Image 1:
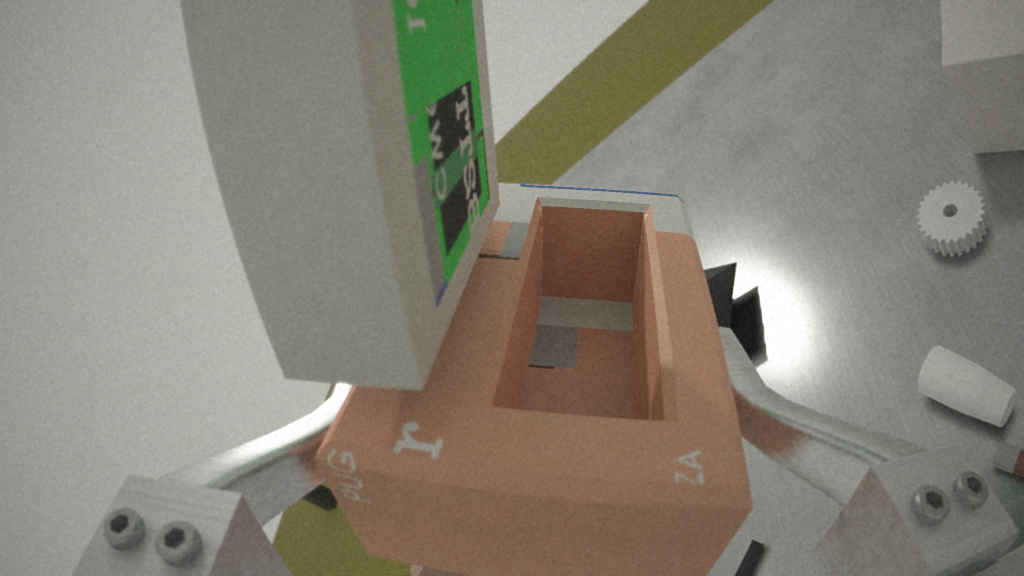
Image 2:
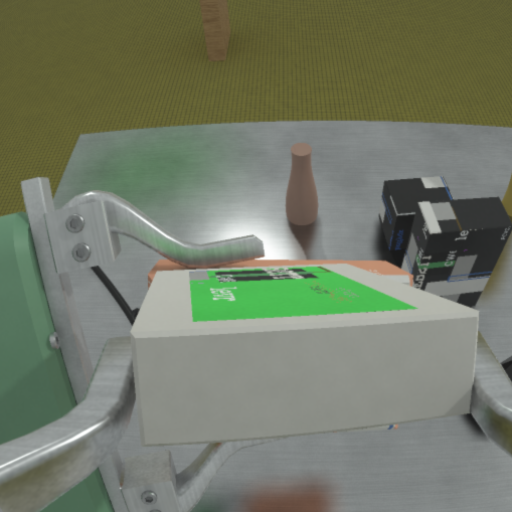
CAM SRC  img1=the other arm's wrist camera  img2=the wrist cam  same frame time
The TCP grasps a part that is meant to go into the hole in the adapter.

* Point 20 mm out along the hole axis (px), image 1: [595, 158]
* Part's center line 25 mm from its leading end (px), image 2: [269, 317]
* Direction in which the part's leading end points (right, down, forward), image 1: [0.07, 0.86, 0.51]
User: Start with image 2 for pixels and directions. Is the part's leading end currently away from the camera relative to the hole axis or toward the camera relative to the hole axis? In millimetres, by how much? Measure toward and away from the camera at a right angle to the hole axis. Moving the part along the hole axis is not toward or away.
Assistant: 26 mm toward
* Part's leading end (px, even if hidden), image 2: [254, 297]
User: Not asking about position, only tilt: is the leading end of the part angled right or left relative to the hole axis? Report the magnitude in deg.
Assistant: 5° left
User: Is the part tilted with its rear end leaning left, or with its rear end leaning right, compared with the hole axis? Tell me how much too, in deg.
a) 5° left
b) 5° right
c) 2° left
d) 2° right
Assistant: b
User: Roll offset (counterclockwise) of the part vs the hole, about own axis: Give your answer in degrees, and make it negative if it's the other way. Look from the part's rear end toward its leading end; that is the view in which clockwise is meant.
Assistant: 2
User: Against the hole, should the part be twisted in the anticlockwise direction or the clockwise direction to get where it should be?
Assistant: clockwise
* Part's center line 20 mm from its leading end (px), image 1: [394, 139]
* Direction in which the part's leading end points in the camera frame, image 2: [-0.14, -0.16, 0.98]
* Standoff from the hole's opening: 5 mm
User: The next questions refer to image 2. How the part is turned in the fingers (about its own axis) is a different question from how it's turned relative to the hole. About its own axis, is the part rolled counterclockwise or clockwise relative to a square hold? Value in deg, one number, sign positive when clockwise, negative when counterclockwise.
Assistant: 0
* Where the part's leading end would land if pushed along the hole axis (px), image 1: [422, 301]
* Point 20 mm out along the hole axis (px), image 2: [295, 405]
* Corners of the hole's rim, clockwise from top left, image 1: [542, 200], [644, 206], [666, 413], [490, 399]
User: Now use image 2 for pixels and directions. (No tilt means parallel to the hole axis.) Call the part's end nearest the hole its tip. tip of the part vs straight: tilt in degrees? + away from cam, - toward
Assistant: +2°
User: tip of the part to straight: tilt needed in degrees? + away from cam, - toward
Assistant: -2°
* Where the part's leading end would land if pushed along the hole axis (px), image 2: [253, 293]
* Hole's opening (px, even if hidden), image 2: [285, 376]
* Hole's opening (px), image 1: [589, 277]
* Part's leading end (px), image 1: [417, 273]
